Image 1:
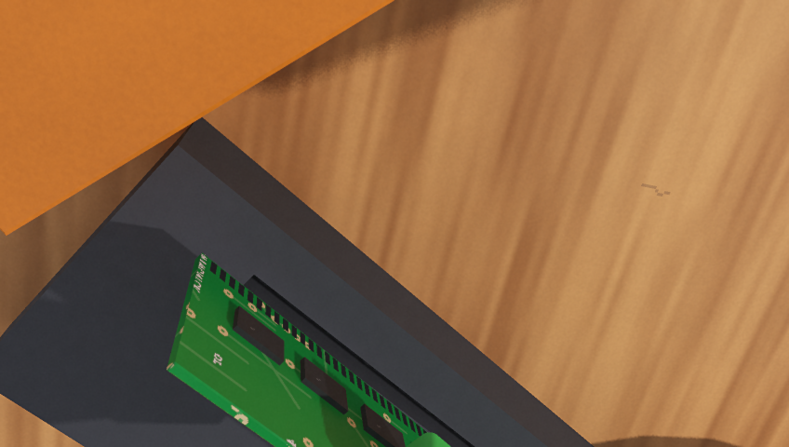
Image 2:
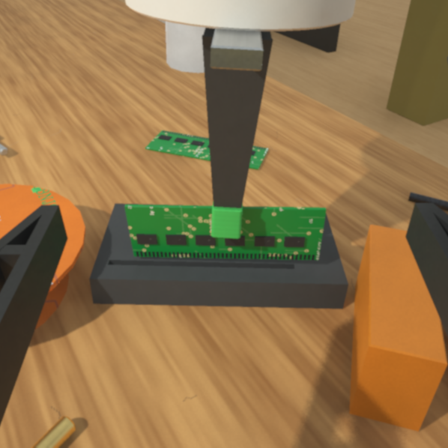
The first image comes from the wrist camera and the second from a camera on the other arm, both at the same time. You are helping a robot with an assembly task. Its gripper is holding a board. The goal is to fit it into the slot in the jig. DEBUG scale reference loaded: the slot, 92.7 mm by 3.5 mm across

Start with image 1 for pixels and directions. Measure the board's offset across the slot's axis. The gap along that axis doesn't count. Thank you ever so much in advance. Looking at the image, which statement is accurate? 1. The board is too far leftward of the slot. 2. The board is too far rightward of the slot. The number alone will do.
1

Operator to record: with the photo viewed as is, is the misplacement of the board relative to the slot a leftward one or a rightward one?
Leftward

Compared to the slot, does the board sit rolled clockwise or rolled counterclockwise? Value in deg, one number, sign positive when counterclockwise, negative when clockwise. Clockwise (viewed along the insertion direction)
-2.2

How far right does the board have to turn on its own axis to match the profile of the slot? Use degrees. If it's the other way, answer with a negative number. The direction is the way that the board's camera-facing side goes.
-2.2

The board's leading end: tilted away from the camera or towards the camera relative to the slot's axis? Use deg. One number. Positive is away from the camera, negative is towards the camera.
2.4

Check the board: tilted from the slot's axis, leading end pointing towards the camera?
no

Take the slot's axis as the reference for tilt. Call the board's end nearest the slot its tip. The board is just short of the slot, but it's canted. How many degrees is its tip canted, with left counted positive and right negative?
+6.5°

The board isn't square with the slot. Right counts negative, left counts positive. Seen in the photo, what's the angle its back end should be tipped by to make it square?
6.5°

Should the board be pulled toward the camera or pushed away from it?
pushed

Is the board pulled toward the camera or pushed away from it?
pulled
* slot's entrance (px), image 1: (429, 421)
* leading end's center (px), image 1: (387, 405)
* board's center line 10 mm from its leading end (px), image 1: (394, 439)
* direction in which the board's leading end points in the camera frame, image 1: [-0.14, -0.37, 0.92]
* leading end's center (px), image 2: (225, 257)
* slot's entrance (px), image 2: (201, 264)
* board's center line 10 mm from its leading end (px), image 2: (225, 243)
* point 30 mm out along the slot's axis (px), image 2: (202, 215)
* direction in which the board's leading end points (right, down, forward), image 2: [0.01, 0.79, 0.62]
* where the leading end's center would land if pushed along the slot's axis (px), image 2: (225, 264)
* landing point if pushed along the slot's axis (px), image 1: (387, 388)

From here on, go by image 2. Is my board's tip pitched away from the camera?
Yes.

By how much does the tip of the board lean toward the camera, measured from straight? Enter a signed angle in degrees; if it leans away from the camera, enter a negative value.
-6.4°
